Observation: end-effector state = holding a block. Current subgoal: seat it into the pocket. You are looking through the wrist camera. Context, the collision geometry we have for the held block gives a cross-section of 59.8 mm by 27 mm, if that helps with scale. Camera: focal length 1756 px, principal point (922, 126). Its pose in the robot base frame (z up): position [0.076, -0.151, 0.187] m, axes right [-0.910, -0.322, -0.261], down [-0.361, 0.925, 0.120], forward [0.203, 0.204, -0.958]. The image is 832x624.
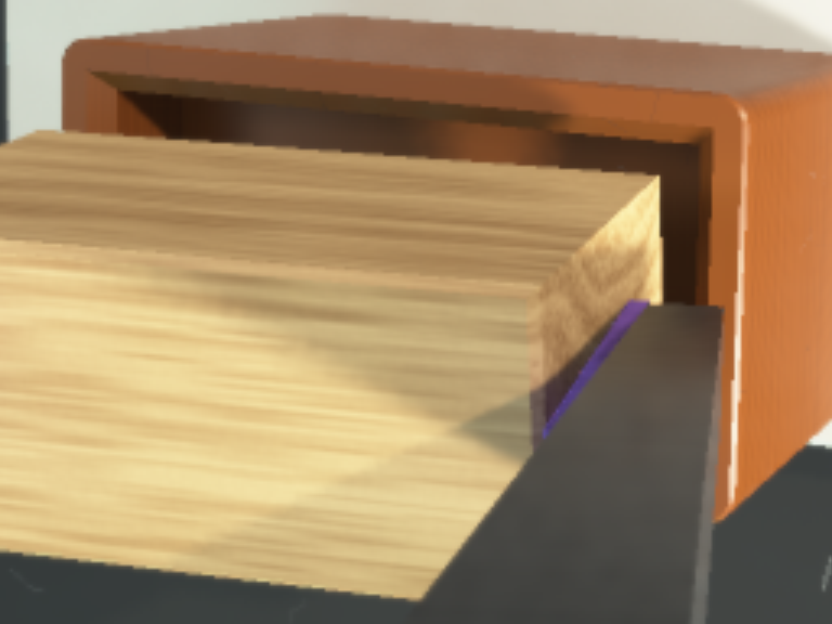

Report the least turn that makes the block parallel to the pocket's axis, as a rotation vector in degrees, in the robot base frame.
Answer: [6, 7, 0]

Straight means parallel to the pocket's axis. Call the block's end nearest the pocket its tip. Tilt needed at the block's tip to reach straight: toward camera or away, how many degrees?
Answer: Toward, 2°

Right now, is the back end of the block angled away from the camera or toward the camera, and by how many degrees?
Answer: Toward the camera, 2 degrees

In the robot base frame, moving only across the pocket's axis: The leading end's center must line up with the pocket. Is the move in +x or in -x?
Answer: +x

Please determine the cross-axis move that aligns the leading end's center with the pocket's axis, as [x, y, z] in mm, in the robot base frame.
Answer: [0.9, 0.1, 0.0]

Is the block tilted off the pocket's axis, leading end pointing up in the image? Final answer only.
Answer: Yes

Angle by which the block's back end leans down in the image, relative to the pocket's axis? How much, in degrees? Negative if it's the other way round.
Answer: 10

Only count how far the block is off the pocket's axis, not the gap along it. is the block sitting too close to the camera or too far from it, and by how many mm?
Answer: too close to the camera, 1 mm

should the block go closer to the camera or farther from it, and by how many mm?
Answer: farther from the camera, 1 mm

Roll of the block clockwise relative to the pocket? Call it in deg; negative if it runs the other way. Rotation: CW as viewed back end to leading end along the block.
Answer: 0

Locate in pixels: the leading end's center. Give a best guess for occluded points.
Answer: (354, 289)

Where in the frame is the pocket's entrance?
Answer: (382, 273)

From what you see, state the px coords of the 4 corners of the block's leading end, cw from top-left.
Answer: (53, 135), (653, 180), (659, 445), (83, 387)

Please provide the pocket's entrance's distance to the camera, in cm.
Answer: 17.6 cm

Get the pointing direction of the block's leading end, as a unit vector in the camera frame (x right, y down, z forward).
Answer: [0.17, -0.27, 0.95]

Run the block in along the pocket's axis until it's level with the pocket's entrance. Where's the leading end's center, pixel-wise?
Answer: (390, 276)

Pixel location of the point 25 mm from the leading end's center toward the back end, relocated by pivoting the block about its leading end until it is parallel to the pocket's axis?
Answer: (172, 355)
